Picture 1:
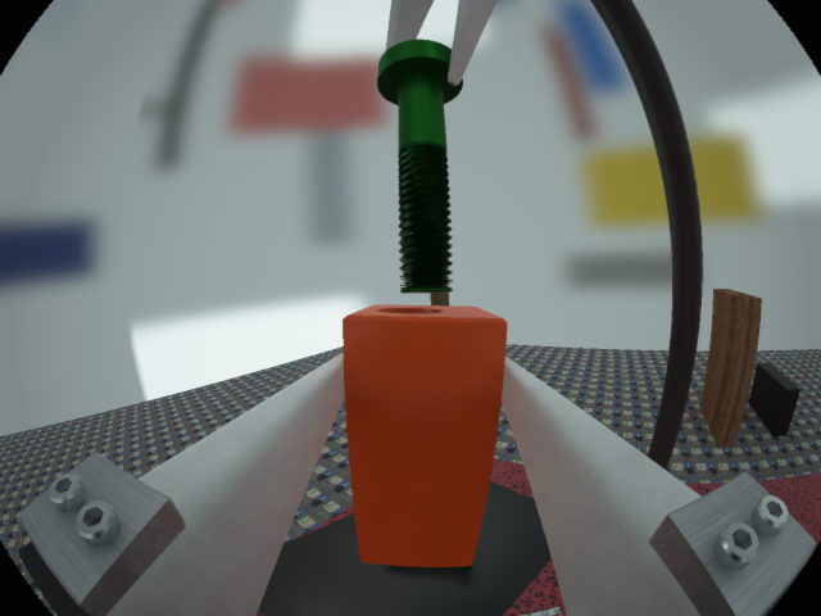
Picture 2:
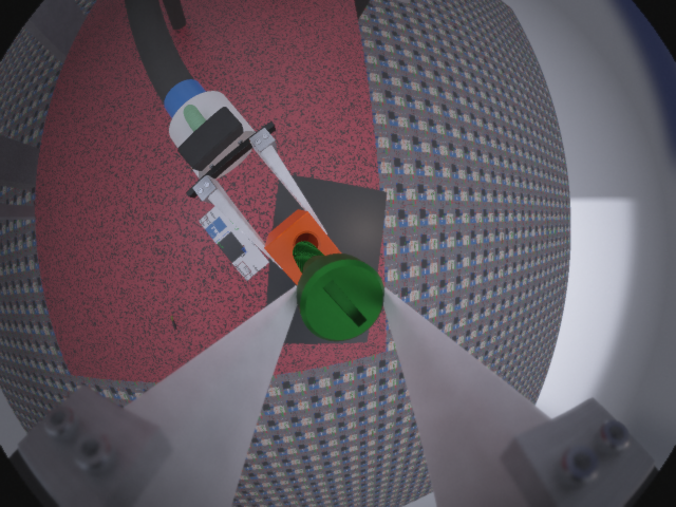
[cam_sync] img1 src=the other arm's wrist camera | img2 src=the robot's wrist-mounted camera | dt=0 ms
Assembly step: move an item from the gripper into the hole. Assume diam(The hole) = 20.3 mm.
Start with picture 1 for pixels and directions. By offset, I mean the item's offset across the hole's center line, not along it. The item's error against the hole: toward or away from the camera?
Away
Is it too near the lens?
No
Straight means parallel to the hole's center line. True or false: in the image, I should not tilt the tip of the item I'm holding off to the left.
False
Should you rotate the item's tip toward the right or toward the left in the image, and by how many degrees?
Toward the left, 2°
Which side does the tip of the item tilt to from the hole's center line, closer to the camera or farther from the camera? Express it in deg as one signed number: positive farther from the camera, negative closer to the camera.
-3
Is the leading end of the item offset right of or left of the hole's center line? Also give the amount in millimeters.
6 mm right
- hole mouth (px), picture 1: (409, 310)
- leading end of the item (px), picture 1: (426, 292)
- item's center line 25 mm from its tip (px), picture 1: (425, 225)
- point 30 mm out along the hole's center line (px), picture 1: (411, 227)
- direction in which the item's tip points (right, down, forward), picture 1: [0.02, 1.00, 0.03]
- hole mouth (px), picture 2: (306, 245)
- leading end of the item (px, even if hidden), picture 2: (303, 252)
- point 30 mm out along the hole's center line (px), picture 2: (311, 251)
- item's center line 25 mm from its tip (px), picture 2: (309, 259)
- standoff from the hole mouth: 7 mm
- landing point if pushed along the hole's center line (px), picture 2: (303, 250)
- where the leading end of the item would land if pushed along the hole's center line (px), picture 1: (426, 310)
